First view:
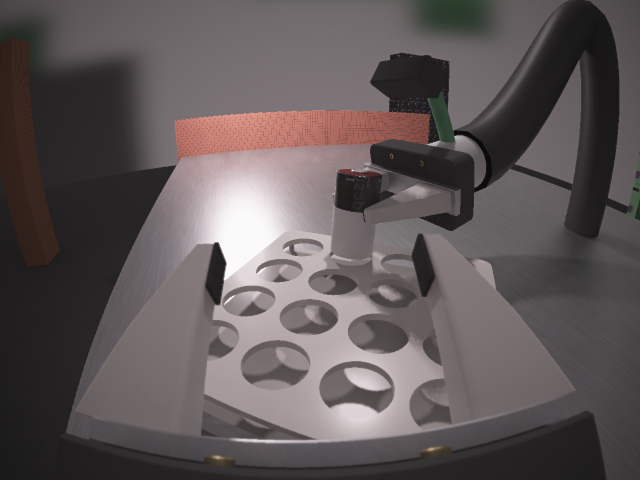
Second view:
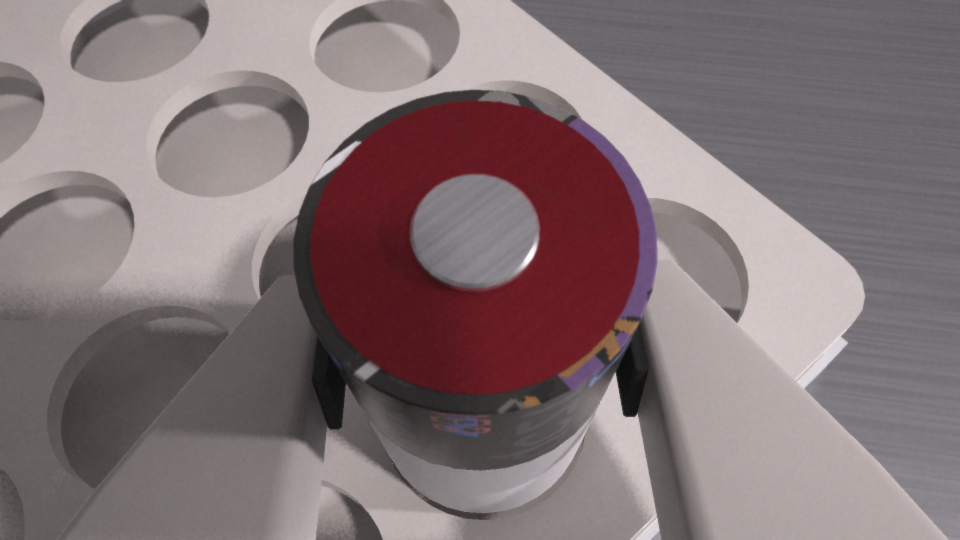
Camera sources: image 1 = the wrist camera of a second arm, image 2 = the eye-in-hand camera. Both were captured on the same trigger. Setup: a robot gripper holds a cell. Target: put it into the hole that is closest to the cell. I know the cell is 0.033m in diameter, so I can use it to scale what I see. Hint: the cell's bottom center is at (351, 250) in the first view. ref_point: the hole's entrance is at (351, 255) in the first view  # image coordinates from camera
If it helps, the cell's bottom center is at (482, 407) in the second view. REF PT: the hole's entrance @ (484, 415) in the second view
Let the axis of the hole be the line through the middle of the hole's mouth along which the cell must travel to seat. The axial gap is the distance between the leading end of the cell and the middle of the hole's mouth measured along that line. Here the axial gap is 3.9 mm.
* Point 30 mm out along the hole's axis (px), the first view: (352, 219)
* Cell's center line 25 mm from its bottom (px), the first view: (354, 220)
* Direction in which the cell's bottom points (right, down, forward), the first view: [-0.06, 0.93, 0.36]
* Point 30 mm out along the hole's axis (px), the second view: (478, 341)
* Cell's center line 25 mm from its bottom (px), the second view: (480, 359)
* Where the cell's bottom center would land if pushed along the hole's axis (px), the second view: (482, 415)
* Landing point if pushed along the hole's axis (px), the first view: (351, 255)
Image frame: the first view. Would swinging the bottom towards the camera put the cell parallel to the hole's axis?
No
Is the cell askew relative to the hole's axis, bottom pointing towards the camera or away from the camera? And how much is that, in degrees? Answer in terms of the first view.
3° towards
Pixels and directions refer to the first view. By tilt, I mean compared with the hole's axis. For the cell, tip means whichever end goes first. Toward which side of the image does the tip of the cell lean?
Left
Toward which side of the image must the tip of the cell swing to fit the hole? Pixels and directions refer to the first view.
Right
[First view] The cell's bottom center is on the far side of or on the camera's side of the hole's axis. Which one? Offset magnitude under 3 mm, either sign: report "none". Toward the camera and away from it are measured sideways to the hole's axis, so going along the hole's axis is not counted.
none
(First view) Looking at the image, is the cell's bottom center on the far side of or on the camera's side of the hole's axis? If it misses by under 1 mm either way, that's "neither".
neither
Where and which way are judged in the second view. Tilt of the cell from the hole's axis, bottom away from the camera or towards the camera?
Away
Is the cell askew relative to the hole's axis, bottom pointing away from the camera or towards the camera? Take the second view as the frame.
Away
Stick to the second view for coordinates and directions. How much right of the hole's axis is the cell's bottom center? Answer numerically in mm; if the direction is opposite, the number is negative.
0
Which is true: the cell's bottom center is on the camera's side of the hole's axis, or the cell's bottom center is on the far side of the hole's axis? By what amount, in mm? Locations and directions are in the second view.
0 mm
